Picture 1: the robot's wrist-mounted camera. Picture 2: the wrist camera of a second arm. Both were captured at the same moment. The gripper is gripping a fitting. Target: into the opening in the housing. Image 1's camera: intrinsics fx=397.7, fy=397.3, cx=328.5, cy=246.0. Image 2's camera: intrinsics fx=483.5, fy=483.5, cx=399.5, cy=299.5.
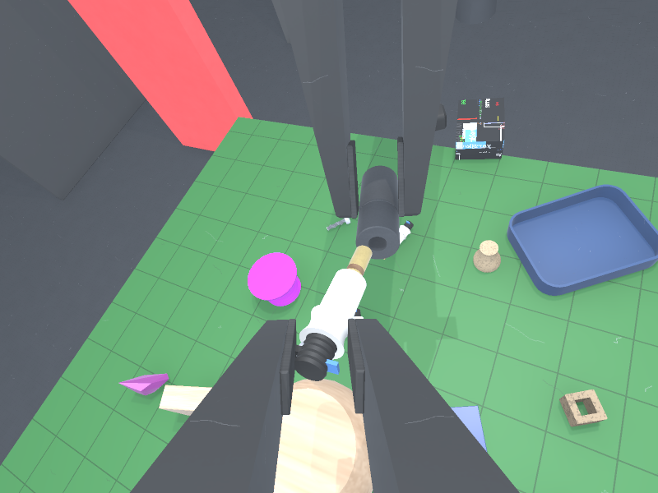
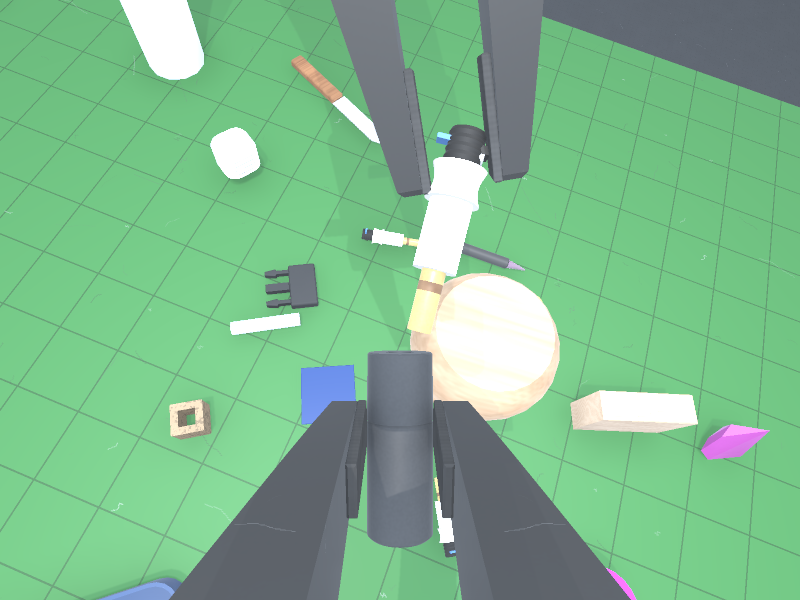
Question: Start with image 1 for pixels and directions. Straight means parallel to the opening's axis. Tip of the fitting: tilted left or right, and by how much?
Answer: Right by 14°

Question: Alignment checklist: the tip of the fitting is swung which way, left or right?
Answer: right

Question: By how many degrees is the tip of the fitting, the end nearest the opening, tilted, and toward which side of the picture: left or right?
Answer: 14° to the right

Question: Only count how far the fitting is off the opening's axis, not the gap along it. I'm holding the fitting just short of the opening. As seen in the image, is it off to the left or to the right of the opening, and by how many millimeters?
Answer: To the left, 5 mm
